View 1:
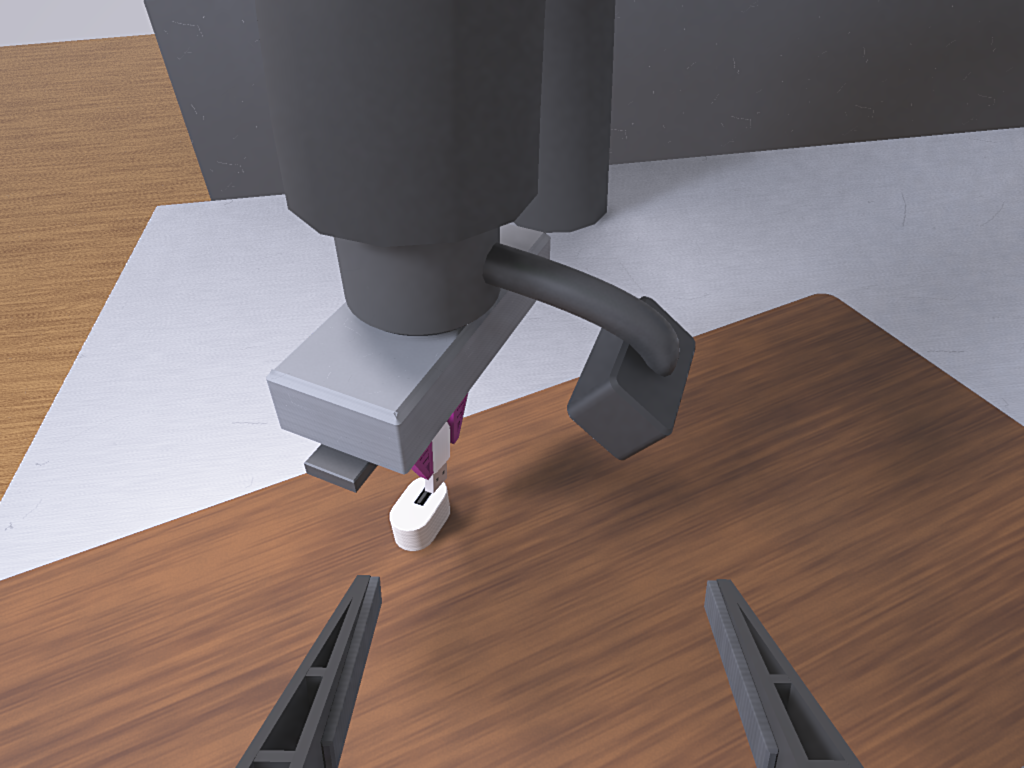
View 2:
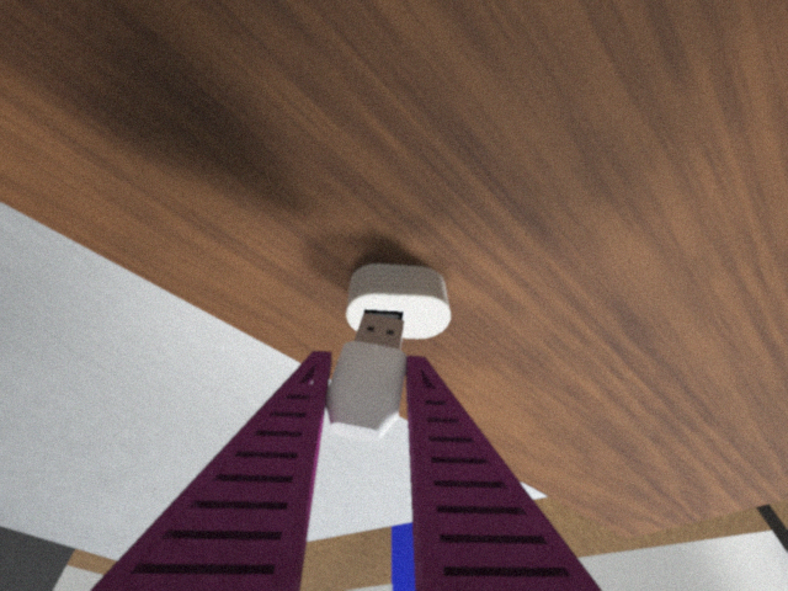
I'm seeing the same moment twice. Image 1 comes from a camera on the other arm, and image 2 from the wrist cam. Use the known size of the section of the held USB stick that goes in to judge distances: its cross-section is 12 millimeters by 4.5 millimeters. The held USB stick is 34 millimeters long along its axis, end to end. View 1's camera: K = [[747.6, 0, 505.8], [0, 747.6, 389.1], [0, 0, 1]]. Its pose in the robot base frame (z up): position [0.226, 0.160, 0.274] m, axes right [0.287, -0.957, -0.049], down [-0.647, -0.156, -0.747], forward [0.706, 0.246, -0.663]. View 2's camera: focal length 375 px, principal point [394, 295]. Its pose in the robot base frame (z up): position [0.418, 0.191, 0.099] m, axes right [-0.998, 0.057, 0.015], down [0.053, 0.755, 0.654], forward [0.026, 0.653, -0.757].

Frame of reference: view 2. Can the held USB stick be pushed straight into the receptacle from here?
No. Tilt the held USB stick's tail end 10 degrees right, pivoting on its tip. Shift the held USB stick 7 mm away from the camera. Then guide it straight in.
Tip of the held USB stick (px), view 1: [436, 484]
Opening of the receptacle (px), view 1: [425, 494]
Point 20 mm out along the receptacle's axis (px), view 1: [419, 464]
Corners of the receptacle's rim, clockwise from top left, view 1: [427, 483], [436, 486], [422, 506], [413, 503]
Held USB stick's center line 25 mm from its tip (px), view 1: [435, 439]
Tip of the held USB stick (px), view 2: [383, 322]
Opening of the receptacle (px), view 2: [383, 315]
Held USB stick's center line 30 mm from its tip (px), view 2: [359, 415]
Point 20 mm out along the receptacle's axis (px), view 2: [382, 366]
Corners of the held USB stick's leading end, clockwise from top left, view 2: [362, 312], [405, 319], [403, 331], [362, 323]
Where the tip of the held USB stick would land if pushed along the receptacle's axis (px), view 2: [383, 299]
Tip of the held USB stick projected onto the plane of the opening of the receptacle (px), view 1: [438, 498]
